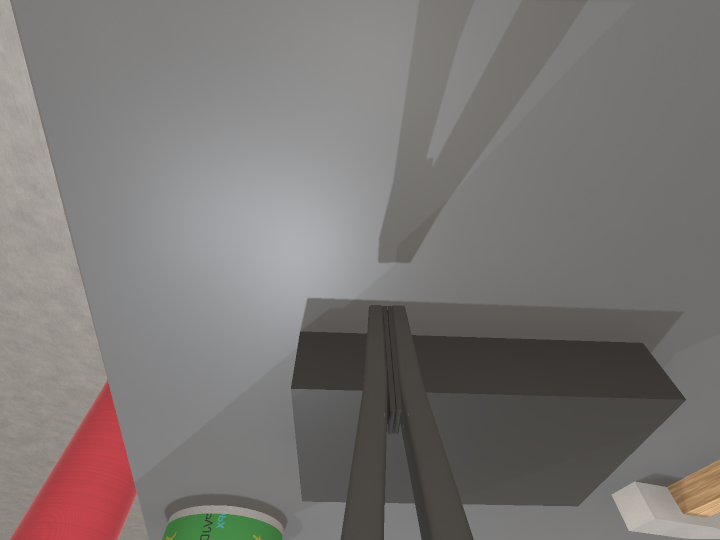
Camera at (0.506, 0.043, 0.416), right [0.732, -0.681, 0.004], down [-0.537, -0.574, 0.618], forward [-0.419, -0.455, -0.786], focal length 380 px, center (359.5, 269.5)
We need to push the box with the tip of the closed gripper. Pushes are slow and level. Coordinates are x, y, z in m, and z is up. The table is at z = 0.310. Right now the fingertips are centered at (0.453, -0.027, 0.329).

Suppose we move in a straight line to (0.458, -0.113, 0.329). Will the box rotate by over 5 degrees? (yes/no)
yes
